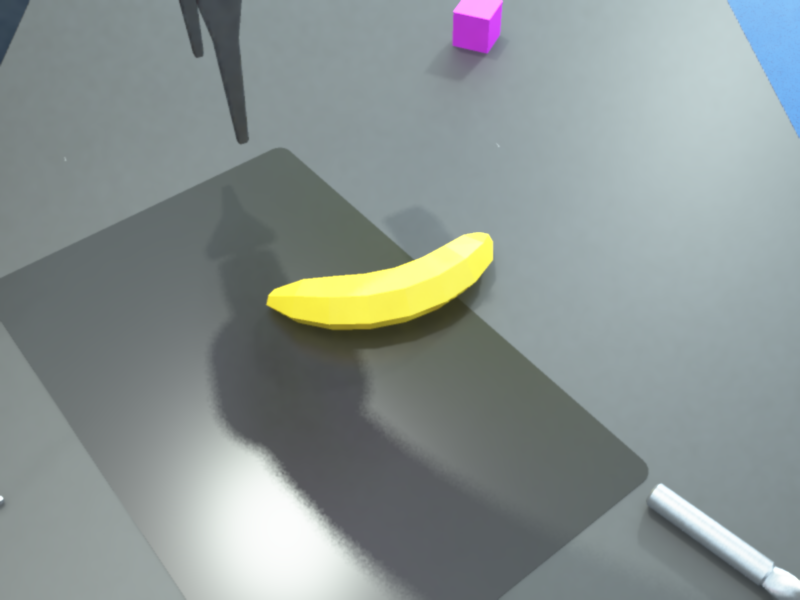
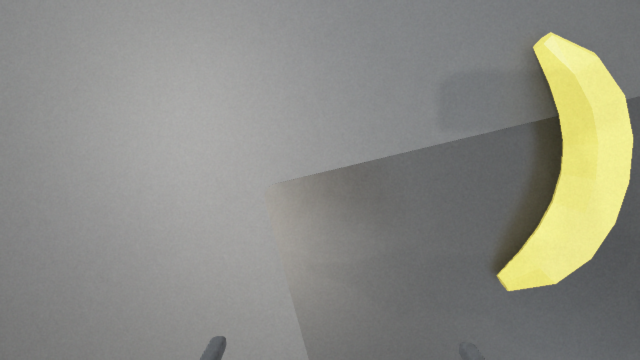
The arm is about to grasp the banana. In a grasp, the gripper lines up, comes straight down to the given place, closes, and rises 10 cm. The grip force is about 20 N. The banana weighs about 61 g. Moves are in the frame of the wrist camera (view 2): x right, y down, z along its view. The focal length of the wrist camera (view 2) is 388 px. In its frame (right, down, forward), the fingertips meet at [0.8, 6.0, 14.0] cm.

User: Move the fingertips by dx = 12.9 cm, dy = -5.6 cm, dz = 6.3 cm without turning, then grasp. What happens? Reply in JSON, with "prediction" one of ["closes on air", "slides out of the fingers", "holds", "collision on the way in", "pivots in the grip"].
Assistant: {"prediction": "holds"}
